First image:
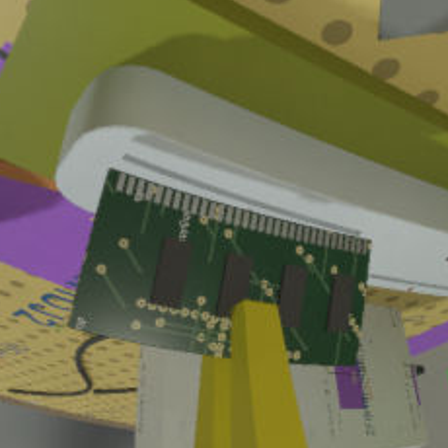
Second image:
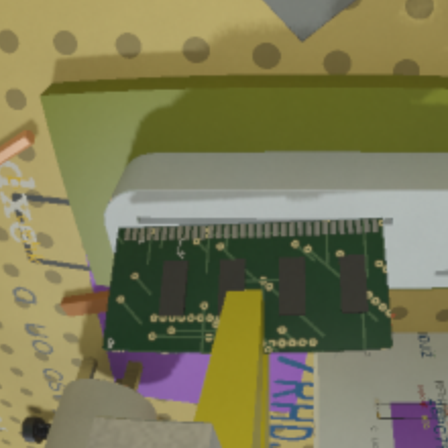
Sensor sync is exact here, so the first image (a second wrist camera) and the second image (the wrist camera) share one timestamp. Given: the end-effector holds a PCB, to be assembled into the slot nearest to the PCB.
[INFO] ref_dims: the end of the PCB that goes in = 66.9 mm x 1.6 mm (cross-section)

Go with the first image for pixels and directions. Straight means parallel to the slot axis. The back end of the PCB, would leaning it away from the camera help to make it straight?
No

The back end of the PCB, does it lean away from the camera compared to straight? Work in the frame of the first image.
Yes

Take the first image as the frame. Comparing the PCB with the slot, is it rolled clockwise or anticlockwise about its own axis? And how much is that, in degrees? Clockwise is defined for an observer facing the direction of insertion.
3.5 degrees anticlockwise

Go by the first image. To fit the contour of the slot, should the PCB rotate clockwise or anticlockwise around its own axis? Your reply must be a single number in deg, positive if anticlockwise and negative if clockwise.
-3.5

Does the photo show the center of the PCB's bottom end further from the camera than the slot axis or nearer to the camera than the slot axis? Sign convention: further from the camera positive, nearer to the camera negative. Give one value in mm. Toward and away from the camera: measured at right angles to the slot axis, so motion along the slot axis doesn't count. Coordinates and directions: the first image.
-5.2
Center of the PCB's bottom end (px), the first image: [255, 212]
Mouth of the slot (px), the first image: [257, 203]
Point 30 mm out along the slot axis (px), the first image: [267, 324]
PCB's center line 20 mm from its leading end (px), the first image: [239, 302]
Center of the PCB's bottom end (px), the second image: [245, 224]
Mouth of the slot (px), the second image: [262, 221]
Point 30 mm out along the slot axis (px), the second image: [253, 308]
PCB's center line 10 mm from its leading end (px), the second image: [244, 261]
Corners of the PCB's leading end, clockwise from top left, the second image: [122, 226], [377, 217], [376, 220], [124, 229]
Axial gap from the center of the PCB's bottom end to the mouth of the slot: 5.7 mm
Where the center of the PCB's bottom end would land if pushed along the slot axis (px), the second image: [247, 210]
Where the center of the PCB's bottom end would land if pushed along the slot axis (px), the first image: [254, 191]
